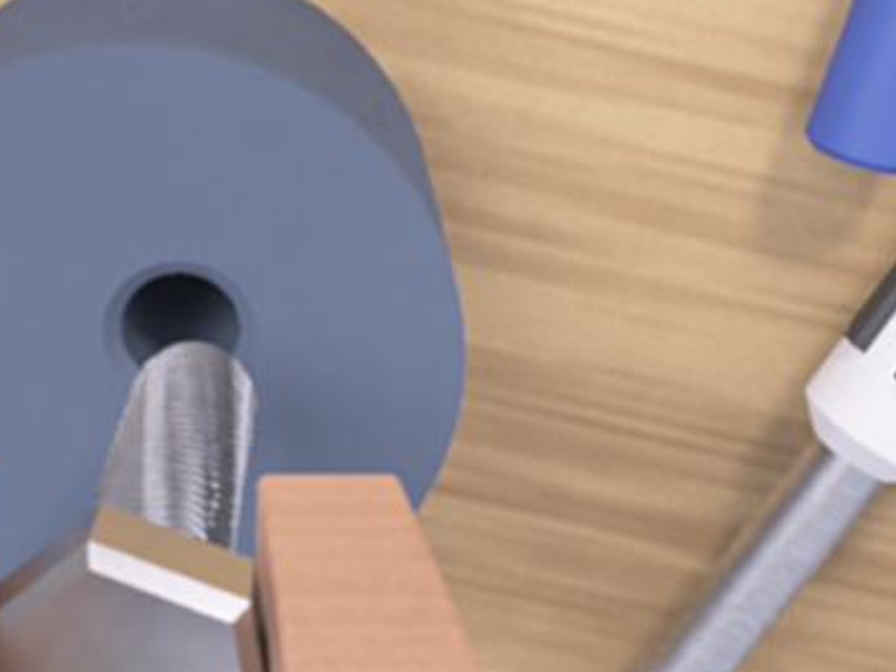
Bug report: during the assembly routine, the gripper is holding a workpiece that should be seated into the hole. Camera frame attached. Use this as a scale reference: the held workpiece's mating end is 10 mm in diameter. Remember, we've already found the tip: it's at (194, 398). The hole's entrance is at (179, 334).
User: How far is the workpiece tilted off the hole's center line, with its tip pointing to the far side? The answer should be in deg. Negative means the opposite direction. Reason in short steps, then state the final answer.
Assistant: If it were straight, the workpiece would be seen about 24° from end-on
It's seen about 17° from end-on
Its back end leans 24 - 17 = 7° to the near side, so its tip points to the far side
Answer: 7
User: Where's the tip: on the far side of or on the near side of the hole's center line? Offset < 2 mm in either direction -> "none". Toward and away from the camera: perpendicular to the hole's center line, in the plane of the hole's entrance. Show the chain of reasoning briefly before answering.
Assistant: Tip at (194, 398), hole at (179, 334)
Gap along the axis ≈ 12.0 mm
Pushed straight in, it lands at (199, 342)
Its miss has a component of 6.2 px to the far side
Scale that way ≈ 10.7 px/mm
Offset = 6.2 / 10.7 = 0.6 mm
Answer: none
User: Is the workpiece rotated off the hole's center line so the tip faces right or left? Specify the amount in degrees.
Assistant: Right, 3°
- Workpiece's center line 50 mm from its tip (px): (132, 647)
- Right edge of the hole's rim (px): (240, 341)
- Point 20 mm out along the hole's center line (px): (168, 430)
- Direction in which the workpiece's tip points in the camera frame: [0.12, -0.23, 0.97]
